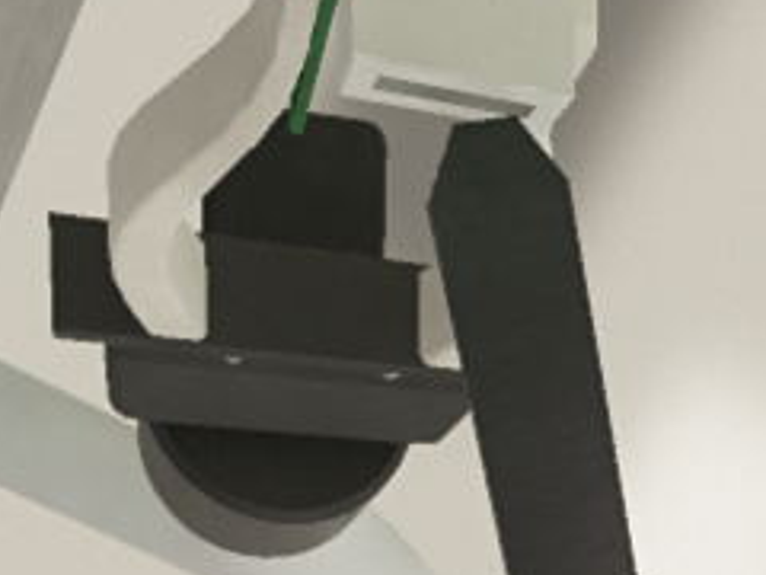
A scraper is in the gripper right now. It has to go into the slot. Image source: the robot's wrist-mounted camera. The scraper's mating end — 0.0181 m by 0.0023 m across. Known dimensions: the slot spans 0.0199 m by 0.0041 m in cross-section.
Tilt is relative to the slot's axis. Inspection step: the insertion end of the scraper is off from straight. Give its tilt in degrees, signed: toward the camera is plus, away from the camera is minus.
12.3°

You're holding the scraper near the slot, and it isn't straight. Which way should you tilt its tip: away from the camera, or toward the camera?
away

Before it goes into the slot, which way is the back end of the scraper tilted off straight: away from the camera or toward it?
The back end is tilted 12.3° away from the camera.

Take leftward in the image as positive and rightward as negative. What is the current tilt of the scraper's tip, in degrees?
13.4°

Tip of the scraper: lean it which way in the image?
Right

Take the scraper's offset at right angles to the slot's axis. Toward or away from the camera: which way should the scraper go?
Away from the camera

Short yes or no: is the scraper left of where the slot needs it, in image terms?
No

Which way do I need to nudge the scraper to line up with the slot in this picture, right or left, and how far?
Left, 3.5 mm
